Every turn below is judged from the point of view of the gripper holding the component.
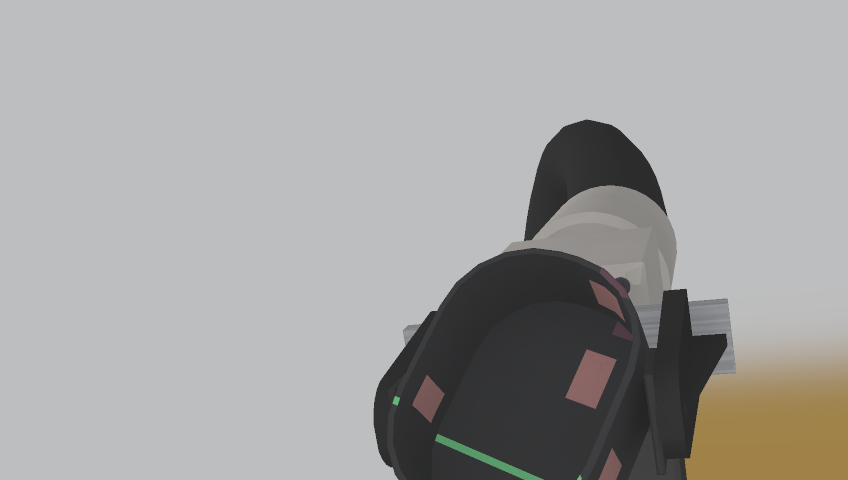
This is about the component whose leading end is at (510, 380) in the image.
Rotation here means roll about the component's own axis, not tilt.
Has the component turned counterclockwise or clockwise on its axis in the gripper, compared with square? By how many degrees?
24 degrees counterclockwise
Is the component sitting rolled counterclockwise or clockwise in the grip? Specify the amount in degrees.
24 degrees counterclockwise
